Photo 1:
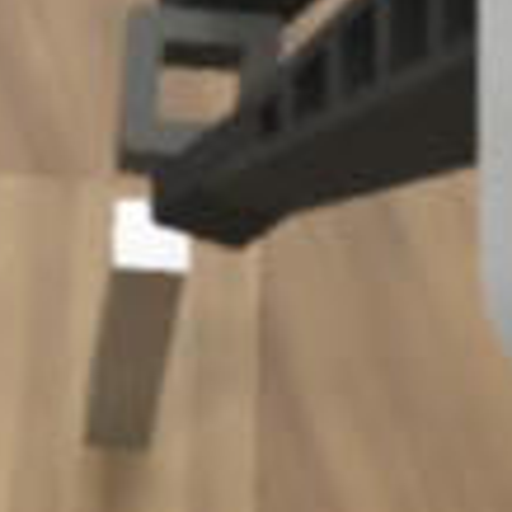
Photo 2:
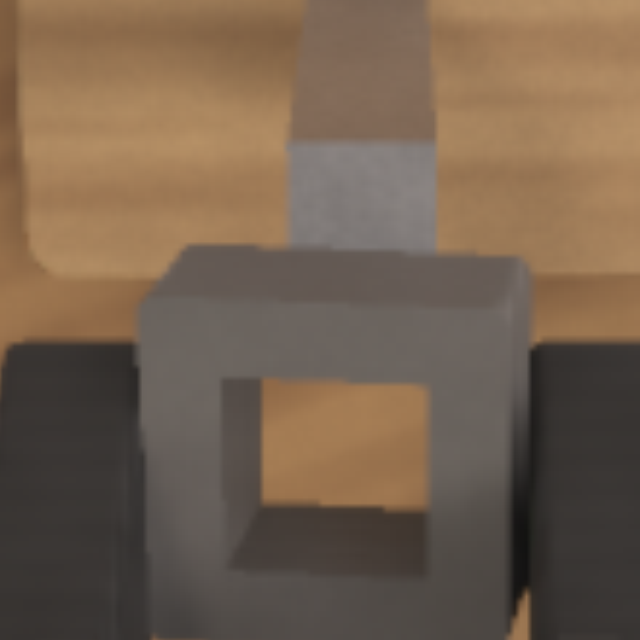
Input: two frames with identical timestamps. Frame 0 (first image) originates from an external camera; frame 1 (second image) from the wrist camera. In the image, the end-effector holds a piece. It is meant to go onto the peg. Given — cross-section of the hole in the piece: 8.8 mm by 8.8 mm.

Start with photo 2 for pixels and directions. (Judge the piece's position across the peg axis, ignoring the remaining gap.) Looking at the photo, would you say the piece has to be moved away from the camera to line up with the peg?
No
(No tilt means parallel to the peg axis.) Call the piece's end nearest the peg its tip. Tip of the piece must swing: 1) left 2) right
1
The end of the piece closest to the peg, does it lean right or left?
It leans right.
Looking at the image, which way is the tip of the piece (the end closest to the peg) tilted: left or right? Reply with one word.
right
